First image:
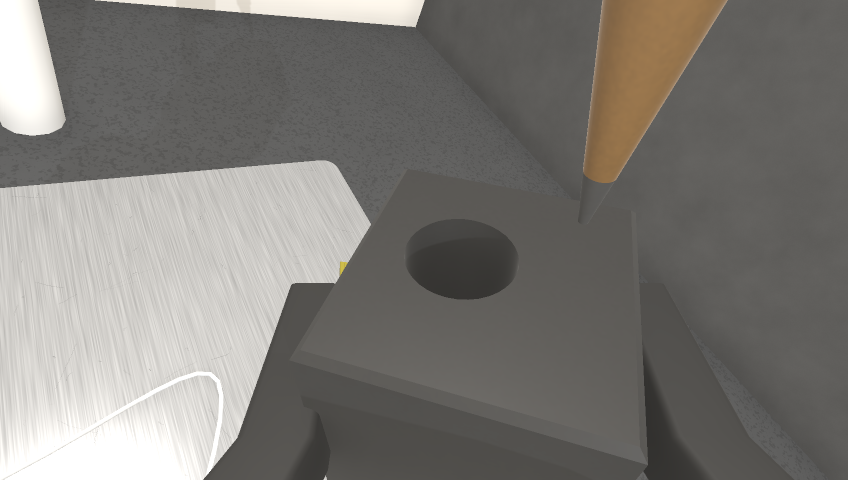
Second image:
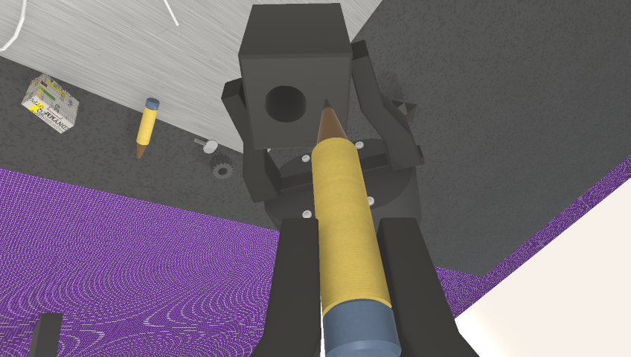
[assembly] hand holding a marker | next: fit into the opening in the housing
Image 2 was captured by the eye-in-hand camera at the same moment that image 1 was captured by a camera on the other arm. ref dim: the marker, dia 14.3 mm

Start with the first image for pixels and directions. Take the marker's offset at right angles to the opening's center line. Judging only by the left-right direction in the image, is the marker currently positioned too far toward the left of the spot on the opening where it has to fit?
No

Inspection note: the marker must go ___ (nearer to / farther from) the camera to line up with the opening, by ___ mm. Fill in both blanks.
Nearer to, 5.3 mm

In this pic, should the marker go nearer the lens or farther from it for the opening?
Nearer

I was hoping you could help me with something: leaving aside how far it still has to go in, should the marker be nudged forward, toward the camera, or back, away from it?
forward
